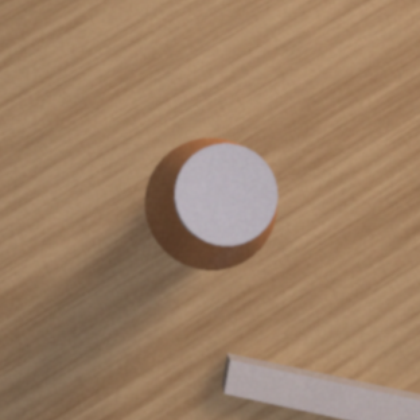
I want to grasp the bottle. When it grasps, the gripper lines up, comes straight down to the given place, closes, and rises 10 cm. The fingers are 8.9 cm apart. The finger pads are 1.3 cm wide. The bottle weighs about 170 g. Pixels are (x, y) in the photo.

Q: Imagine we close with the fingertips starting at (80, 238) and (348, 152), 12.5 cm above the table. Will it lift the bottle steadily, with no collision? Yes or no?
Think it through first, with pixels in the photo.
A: Way in: clear.
The fingers overlap it by 1.7 cm from their tips.
Width at the pads: 2.7 cm
Once gripped, the pads press on it head-on.
Weight: about 170 g
Center of mass: (202, 207), 0.1 cm horizontally from the middle of where it's gripped
The pads can hold that.
Answer: Yes
